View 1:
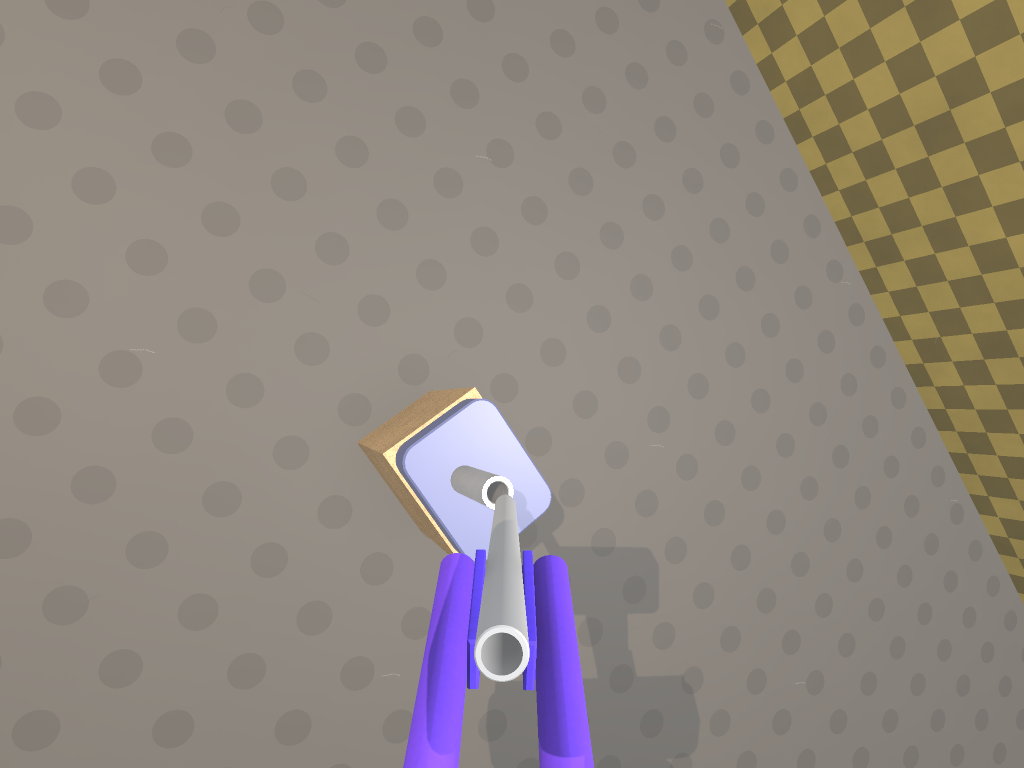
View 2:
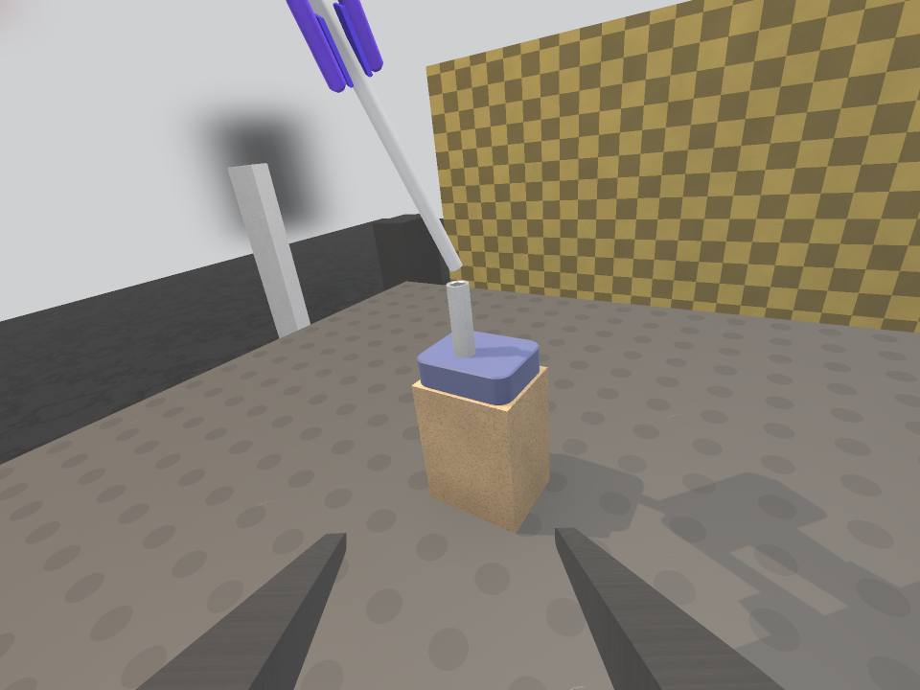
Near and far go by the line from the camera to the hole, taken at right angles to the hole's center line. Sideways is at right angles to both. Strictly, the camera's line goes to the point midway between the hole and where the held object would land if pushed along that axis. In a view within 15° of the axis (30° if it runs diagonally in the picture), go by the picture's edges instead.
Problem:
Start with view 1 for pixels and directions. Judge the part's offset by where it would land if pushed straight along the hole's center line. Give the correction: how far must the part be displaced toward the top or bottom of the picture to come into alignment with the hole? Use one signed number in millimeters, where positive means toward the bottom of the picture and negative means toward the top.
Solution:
-2.8 mm

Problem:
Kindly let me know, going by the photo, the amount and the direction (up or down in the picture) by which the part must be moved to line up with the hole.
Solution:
Up, 2.8 mm

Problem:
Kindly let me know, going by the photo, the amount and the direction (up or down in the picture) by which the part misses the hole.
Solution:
Down, 2.8 mm

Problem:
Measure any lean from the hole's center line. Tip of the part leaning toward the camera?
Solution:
No
